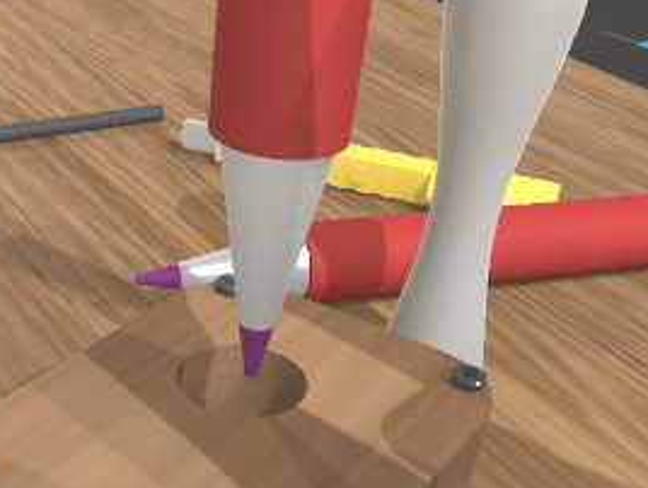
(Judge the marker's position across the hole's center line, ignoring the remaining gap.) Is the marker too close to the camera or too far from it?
Too close

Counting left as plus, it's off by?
-1.1 mm

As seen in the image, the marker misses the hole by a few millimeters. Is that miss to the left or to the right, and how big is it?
To the right, 1.1 mm

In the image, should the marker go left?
Yes
